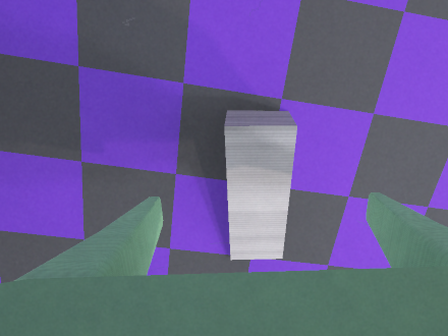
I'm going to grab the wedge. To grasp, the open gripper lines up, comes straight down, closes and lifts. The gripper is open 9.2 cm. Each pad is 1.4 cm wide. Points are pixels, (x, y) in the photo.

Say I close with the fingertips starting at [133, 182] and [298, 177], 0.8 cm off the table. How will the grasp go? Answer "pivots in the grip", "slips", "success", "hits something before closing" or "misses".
success
